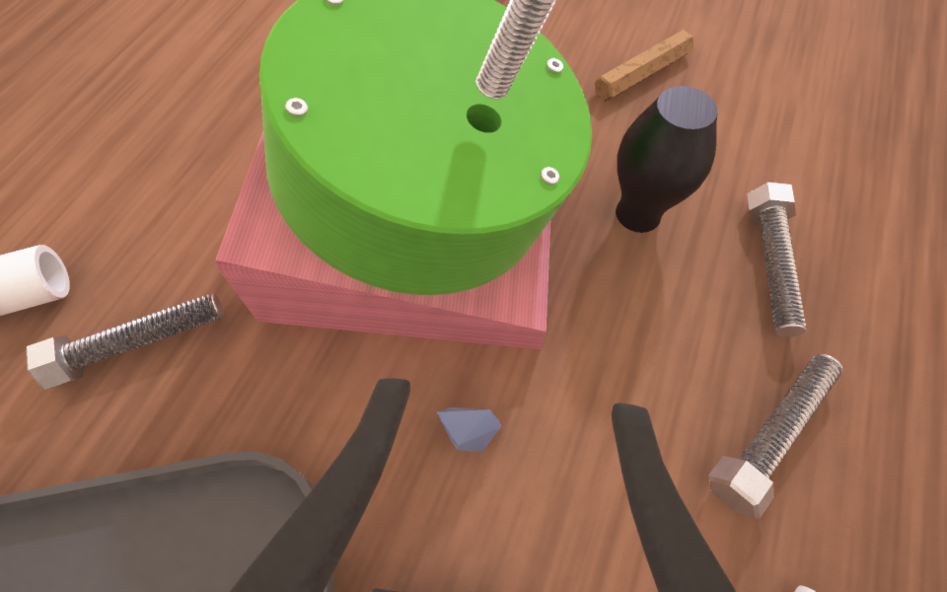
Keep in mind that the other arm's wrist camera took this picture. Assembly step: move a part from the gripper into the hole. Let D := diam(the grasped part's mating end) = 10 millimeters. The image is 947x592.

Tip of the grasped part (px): [491, 86]
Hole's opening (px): [484, 118]
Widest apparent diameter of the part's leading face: 34 px
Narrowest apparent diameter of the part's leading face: 23 px
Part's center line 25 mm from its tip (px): [526, 13]
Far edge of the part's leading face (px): [496, 75]
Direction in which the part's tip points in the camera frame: [-0.30, 0.40, 0.86]
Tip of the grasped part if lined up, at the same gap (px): [496, 89]
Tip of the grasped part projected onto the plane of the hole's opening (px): [479, 115]
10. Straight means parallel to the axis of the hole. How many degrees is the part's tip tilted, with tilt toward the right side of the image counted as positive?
-2.8°
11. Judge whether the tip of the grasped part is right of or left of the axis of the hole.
Left
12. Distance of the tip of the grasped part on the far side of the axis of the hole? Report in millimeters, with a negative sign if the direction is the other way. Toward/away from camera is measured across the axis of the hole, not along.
0
